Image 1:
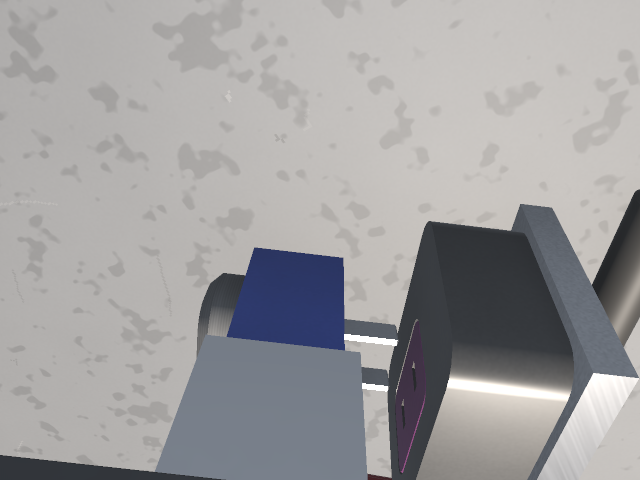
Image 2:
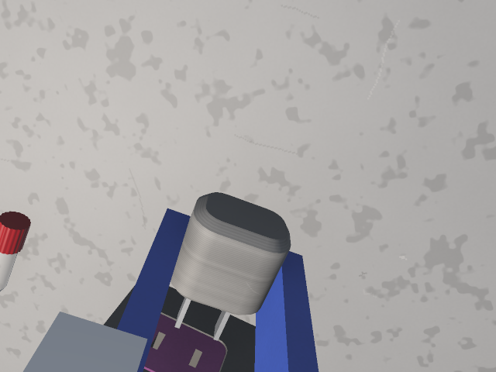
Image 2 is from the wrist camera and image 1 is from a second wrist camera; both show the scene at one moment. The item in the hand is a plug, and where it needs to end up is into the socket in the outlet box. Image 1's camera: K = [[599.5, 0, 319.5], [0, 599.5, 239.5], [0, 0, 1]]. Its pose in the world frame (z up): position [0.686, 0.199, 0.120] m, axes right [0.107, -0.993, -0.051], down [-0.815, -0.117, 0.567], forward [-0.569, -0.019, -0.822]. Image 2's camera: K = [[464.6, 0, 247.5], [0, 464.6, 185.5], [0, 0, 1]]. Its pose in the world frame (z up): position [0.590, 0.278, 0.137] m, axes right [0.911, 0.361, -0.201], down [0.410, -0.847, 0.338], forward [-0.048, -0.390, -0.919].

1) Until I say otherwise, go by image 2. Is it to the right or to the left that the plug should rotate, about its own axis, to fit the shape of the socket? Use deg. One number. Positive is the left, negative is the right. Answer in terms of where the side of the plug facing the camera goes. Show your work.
Across its tip, its midline runs from [176, 321] to [218, 334]
Matched to the socket, that would run from [177, 318] to [217, 337]
So it's rolled about 11° to the right
Answer: 11
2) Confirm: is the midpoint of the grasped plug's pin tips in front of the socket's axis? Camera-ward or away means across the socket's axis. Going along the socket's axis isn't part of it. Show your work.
Image 2: tip at [197, 327], socket at [176, 349]
Image 1: tip at [392, 358], socket at [408, 396]
Let g be the gap along the axis, d the offset away from image 2's camera, and s the offset to the right in image 2
s ≈ 3.2 mm
In image 2 it looks 8.2 mm out along the axis: 0.72 g + 0.69 d - 0.01 s = 8.2
In image 1 it looks 4.3 mm out along the axis: 0.98 g + 0.13 d - 0.14 s = 4.3
Solving: g = 3.8 mm, d = 8.0 mm
Answer: No
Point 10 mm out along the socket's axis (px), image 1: [364, 390]
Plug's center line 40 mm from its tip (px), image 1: [220, 338]
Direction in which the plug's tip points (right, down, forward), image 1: [0.99, 0.12, 0.02]
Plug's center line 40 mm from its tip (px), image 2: [242, 225]
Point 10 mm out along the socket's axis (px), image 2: [187, 325]
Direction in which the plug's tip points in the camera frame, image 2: [-0.36, 0.85, 0.39]
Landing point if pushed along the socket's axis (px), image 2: [193, 336]
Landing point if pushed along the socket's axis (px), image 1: [408, 360]
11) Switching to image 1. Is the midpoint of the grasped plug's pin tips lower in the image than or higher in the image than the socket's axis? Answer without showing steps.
Higher
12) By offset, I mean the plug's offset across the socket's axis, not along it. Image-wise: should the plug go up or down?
Down
